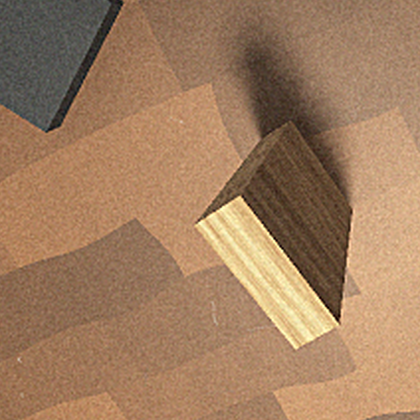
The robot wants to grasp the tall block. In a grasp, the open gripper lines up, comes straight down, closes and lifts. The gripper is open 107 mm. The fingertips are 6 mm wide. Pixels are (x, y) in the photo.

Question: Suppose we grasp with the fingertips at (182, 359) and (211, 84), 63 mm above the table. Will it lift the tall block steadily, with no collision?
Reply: No
